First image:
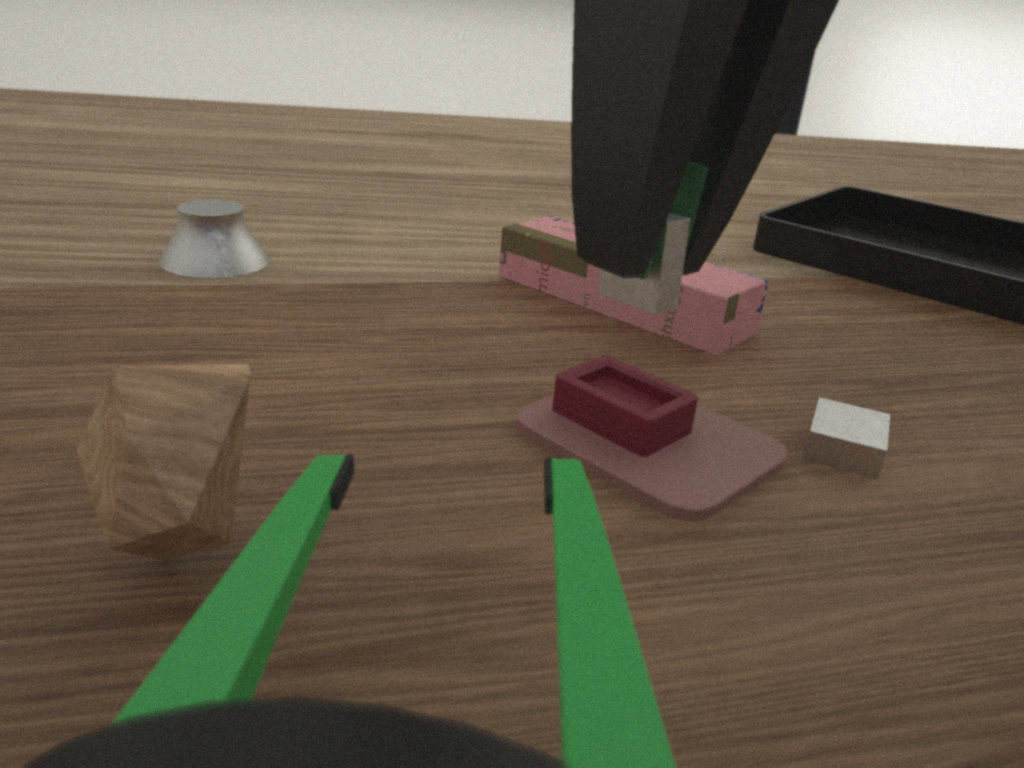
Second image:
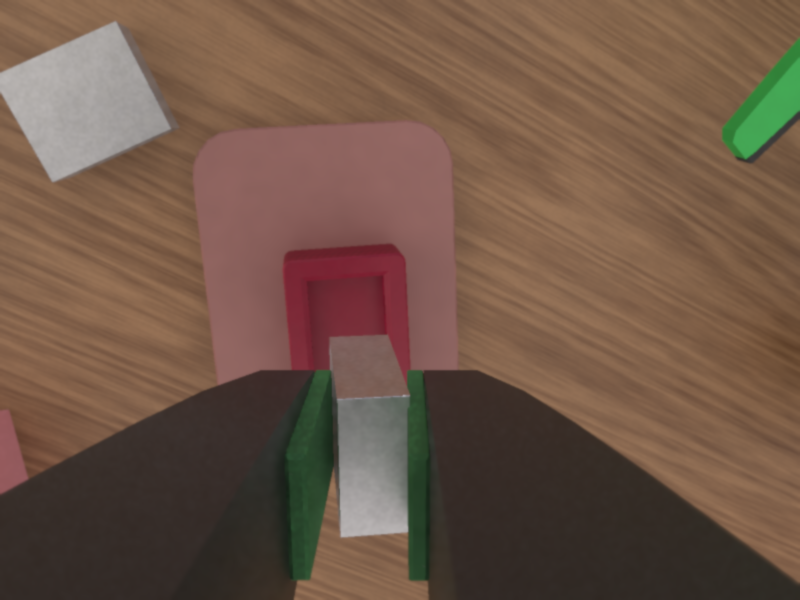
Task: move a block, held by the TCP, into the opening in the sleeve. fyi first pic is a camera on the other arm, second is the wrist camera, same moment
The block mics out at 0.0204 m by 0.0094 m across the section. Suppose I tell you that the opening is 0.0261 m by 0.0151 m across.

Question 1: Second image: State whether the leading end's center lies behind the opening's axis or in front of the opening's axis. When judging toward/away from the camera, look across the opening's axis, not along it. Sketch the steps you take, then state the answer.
The second image: leading end at [359, 394], opening at [350, 343]
The first image: leading end at [636, 300], opening at [626, 384]
Let g be the gap along the axis, d the offset away from the second image's camera, and s the offset to the right in the second image
s ≈ -0.4 mm
In the second image it looks 8.5 mm out along the axis: 0.31 g + 0.95 d = 8.5
In the first image it looks 23.0 mm out along the axis: 0.9 g + 0.19 d - 0.39 s = 23.0
Solving: g = 25.2 mm, d = 0.7 mm
Answer: Behind

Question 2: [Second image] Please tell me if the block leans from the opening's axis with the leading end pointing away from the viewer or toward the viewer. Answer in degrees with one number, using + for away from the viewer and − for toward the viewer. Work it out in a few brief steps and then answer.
If it were straight, the block would be seen about 22° from end-on
It's seen about 24° from end-on
Its back end leans 24 - 22 = 2° away from the viewer, so its leading end points toward the viewer
Answer: -2

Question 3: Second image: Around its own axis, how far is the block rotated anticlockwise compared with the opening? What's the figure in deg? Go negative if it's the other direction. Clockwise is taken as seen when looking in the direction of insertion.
-3
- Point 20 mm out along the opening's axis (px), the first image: [636, 319]
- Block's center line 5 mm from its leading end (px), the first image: [639, 283]
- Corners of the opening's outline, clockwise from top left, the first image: [574, 375], [607, 362], [679, 394], [647, 409]
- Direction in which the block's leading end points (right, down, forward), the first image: [-0.05, 0.90, 0.42]
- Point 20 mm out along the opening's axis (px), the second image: [358, 378]
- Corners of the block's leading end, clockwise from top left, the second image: [329, 336], [387, 334], [387, 448], [332, 451]
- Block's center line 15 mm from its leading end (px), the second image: [367, 436]
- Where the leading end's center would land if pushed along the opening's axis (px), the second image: [349, 347]
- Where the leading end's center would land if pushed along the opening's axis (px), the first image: [624, 383]
